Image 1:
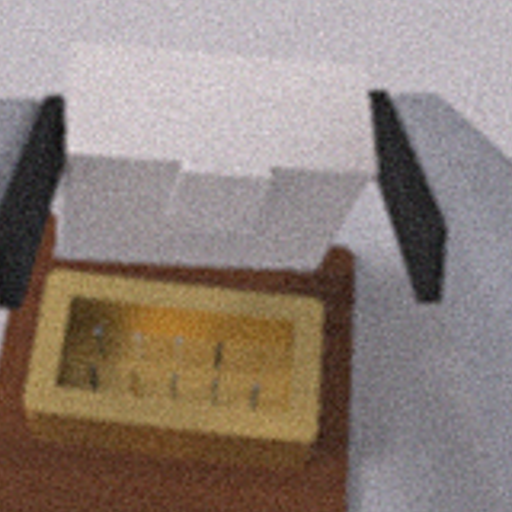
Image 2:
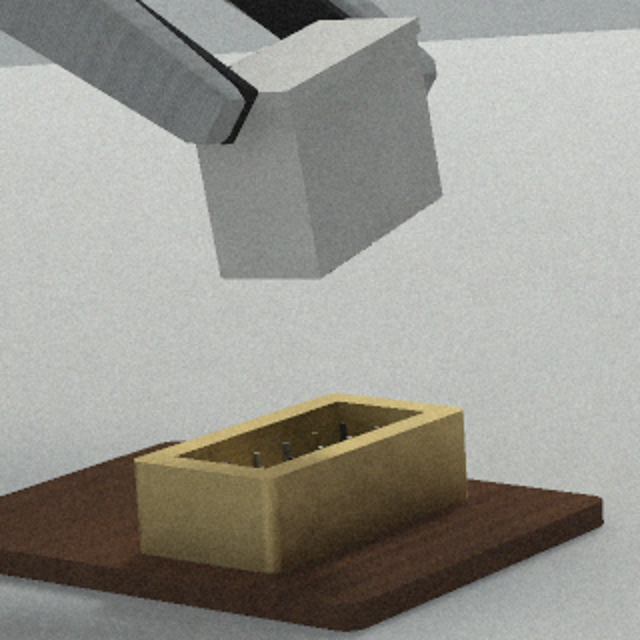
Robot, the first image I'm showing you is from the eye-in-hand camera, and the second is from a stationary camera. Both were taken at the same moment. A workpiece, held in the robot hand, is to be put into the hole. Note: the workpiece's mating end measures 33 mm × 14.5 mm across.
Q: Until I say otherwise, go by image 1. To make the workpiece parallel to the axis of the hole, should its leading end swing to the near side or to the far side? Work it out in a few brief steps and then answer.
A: Leading end at [185, 216]
20 mm back along its center line: [216, 129]
If it were straight, that would be at [191, 122]
The difference has a component of 4.0 px to the near side
At about 7.01 px/mm, that's 4.0 / 7.01 = 0.6 mm
Its tail end leans asin(0.6 / 20) = 2° that way, so its leading end points to the far side
Answer: Near side

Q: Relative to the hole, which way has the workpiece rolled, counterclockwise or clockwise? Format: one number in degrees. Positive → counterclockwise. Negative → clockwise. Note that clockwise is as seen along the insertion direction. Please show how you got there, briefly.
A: Across its leading end, its midline runs from [57, 208] to [309, 222]
Matched to the hole, that would run from [59, 191] to [309, 239]
So it's rolled about 9° counterclockwise
Answer: 9

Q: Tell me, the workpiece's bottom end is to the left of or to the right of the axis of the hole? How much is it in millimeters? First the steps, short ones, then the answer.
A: Leading end at [185, 216], hole at [177, 354]
Gap along the axis ≈ 26.6 mm
Pushed straight in, it lands at [180, 310]
Its miss has a component of 1.1 px right
Scale that way ≈ 6.81 px/mm
Offset = 1.1 / 6.81 = 0.2 mm
Answer: Right, 0.2 mm

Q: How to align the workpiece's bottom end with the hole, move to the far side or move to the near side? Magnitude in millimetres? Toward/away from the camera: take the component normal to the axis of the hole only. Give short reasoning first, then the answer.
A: Image 1: leading end at [185, 216], hole at [177, 354]
Image 2: leading end at [335, 237], hole at [302, 433]
Let g be the gap along the axis, d the offset away from image 1's camera, and s the offset to the right in image 1
s ≈ 0.2 mm
In image 1 it looks 17.8 mm out along the axis: 0.42 g + 0.91 d = 17.8
In image 2 it looks 24.9 mm out along the axis: 0.97 g - 0.14 d - 0.19 s = 24.9
Solving: g = 26.8 mm, d = 7.2 mm
Answer: Near side, 7.2 mm

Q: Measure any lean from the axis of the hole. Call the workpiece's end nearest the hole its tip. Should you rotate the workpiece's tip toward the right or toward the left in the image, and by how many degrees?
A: Toward the right, 8°

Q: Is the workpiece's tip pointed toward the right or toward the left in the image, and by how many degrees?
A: Toward the left, 8°
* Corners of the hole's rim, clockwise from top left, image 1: [71, 295], [295, 320], [289, 413], [54, 386]
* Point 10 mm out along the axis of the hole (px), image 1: [178, 323]
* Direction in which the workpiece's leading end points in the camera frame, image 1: [-0.20, 0.61, 0.77]
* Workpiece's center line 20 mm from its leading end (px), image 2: [309, 87]
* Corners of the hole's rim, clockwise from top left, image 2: [173, 456], [337, 401], [426, 411], [264, 469]
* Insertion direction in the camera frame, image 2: [0.04, 0.98, 0.20]
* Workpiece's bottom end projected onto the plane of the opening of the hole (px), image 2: [346, 438]
